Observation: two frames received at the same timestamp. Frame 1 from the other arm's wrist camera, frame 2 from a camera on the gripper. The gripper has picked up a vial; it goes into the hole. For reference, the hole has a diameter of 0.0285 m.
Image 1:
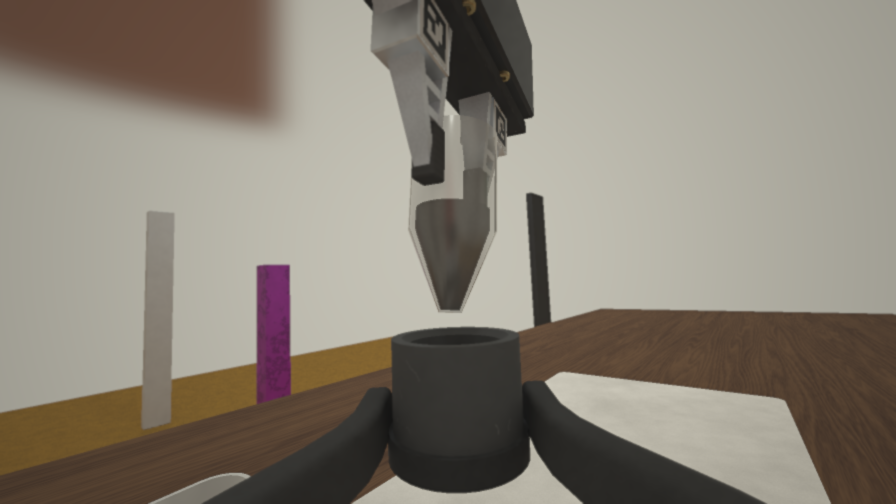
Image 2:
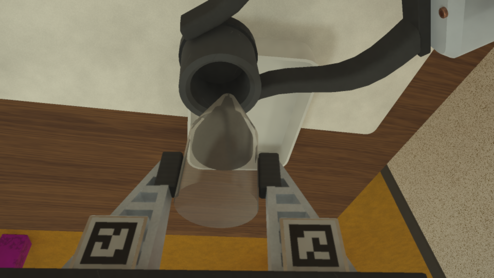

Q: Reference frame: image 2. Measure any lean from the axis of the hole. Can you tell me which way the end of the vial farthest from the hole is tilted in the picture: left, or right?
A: Left

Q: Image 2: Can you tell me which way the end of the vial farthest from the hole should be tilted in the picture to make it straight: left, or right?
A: Right
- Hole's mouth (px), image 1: [455, 335]
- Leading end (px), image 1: [450, 312]
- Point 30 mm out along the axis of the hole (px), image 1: [451, 237]
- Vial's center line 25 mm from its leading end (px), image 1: [452, 231]
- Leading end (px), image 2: [228, 99]
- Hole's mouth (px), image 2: [220, 90]
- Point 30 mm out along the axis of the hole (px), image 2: [223, 135]
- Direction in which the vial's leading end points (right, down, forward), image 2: [0.03, -0.71, 0.70]
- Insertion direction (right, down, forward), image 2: [-0.09, -0.72, 0.69]
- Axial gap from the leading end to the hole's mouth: 7 mm
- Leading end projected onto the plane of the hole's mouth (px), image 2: [227, 90]
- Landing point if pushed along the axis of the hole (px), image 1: [450, 336]

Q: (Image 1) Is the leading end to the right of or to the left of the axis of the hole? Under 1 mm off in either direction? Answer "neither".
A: Left
